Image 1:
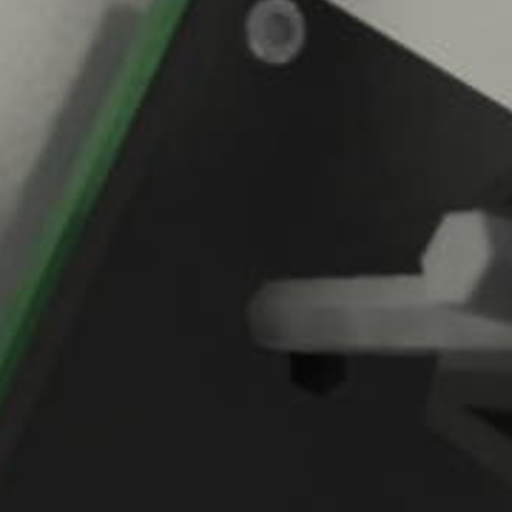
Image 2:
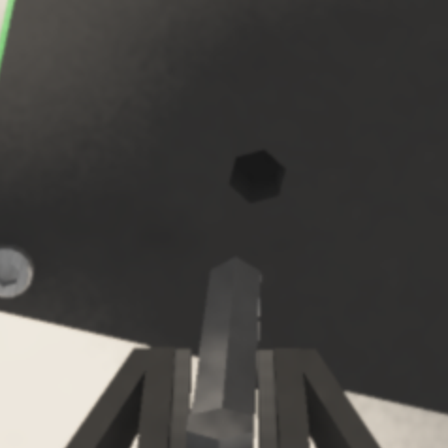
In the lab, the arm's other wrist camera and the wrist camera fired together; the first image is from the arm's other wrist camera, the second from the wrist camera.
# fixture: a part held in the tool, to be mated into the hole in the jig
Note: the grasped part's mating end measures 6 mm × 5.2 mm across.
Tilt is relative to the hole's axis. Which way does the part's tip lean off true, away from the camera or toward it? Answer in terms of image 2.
Away

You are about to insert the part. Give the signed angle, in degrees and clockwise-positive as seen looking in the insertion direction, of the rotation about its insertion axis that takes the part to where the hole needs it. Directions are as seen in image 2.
+13°

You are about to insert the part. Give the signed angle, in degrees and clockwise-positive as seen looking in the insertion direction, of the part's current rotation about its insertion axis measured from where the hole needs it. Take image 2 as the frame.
-13°

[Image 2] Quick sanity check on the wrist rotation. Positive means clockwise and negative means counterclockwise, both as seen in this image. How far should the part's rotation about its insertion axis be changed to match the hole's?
13°

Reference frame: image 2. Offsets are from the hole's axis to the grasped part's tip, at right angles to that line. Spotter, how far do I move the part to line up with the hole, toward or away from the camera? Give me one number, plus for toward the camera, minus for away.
+9.1 mm

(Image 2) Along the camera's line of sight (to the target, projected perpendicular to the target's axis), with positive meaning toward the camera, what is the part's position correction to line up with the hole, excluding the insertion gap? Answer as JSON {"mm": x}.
{"mm": 9.1}

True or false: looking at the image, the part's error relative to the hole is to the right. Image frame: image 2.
False

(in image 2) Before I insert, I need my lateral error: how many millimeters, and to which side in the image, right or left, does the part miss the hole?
2.3 mm, left

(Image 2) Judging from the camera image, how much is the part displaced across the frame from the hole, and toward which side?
2.3 mm toward the left
